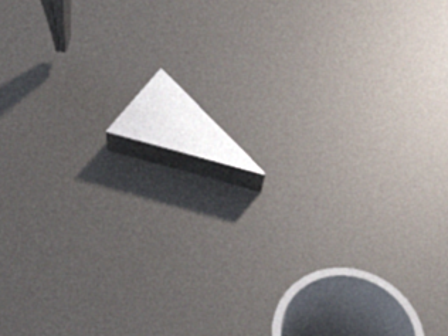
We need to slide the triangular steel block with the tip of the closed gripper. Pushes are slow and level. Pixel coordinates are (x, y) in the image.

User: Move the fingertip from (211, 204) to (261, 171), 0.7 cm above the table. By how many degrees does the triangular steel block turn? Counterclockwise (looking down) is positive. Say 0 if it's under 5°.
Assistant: 16
